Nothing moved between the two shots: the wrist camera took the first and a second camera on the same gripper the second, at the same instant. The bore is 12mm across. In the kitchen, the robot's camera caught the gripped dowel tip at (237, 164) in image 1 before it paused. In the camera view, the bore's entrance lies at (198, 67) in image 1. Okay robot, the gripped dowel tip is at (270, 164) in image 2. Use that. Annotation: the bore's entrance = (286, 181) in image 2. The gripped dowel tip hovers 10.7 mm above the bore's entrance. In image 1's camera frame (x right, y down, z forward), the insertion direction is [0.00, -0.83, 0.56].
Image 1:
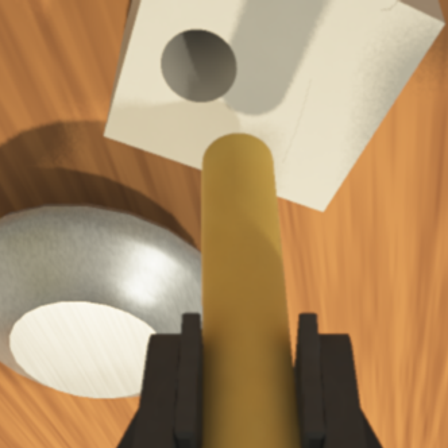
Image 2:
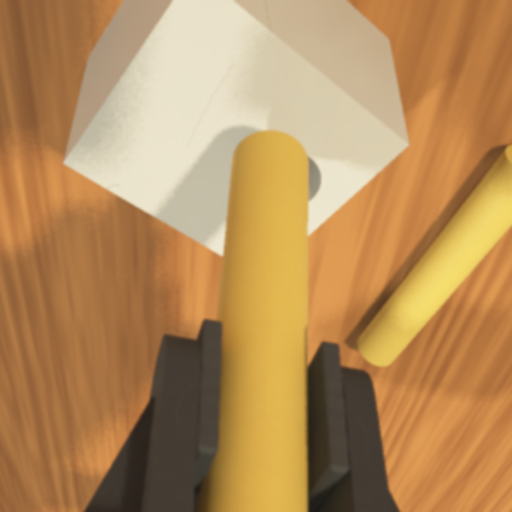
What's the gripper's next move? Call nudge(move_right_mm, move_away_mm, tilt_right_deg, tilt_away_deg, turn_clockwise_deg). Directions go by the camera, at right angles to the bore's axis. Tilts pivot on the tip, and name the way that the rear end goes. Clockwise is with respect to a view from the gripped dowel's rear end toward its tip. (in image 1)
nudge(-6.8, -9.5, -2, 1, 0)
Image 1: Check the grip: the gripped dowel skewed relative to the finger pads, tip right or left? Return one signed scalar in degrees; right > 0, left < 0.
-2.3
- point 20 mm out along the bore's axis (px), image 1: (193, 146)
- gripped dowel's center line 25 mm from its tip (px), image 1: (243, 276)
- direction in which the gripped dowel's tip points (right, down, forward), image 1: [-0.04, -0.82, 0.57]
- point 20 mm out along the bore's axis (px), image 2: (289, 263)
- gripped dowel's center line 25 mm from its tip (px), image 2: (263, 284)
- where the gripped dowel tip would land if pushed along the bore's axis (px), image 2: (269, 121)
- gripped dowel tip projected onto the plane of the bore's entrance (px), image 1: (238, 124)
